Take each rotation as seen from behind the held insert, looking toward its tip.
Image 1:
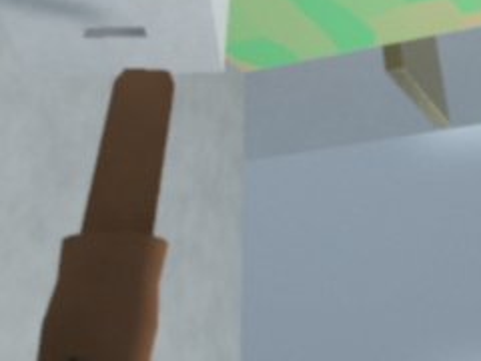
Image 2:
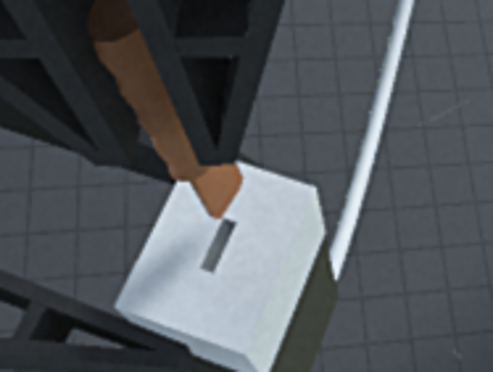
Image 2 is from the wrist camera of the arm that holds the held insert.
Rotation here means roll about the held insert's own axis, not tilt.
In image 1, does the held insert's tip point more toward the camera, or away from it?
Away
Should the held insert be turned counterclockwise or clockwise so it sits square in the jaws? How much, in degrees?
Counterclockwise, 27.7°
